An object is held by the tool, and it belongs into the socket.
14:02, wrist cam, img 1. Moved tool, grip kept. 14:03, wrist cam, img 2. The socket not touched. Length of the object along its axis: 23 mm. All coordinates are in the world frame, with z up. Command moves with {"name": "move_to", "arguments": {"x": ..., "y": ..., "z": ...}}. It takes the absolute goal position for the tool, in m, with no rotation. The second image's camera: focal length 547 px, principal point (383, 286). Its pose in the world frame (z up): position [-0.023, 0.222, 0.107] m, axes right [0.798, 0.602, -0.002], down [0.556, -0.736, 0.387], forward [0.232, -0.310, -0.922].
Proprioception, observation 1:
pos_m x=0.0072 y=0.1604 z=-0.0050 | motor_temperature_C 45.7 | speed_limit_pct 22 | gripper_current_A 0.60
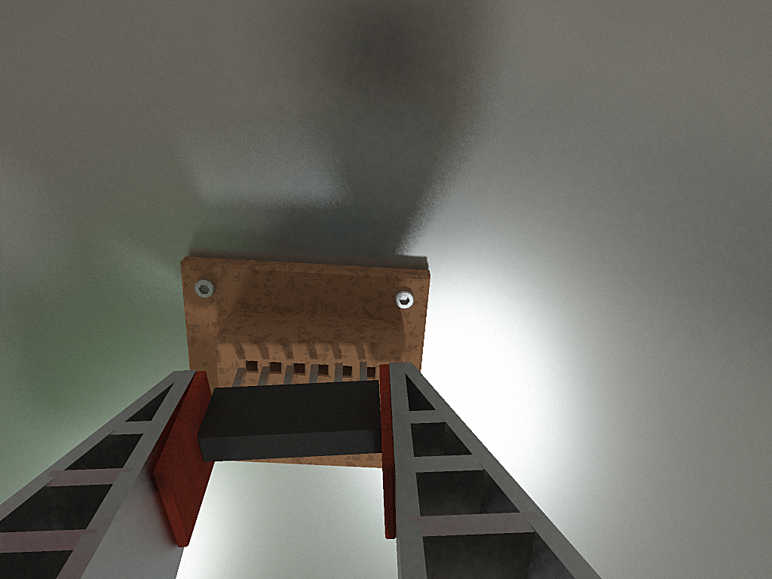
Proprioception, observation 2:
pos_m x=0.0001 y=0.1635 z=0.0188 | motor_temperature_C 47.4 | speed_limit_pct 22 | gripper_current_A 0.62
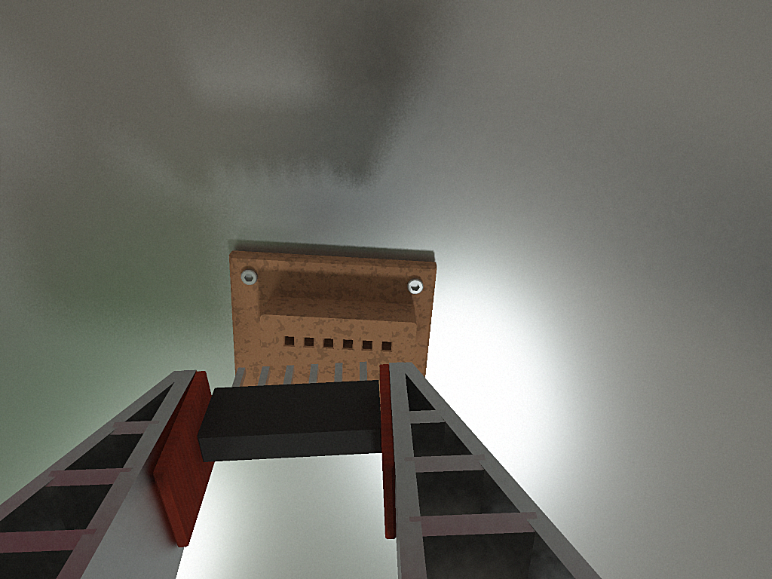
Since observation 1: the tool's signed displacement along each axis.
x=-0.0071 y=0.0031 z=0.0238

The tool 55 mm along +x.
{"name": "move_to", "arguments": {"x": 0.0551, "y": 0.1635, "z": 0.0188}}
